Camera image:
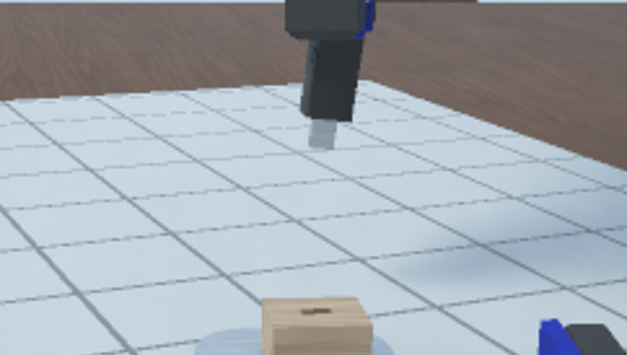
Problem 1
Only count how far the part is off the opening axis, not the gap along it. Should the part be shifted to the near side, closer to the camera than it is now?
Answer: Yes

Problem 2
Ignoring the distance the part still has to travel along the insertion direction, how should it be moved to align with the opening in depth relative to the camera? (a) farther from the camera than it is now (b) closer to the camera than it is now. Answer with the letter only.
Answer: b

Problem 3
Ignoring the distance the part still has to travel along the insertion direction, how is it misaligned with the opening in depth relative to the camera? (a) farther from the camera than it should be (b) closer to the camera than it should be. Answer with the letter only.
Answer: a

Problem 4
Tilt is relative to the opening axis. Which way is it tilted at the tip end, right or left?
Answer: left

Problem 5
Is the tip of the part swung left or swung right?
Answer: It's swung left.

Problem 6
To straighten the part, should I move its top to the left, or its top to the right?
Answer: Top to the left
